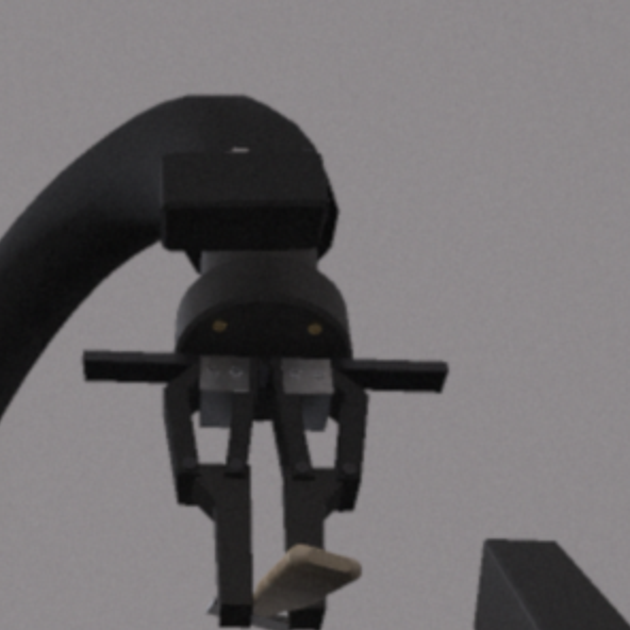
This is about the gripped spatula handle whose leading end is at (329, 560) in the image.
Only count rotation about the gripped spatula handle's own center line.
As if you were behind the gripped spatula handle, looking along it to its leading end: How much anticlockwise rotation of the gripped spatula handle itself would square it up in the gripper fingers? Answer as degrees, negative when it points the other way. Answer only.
-12
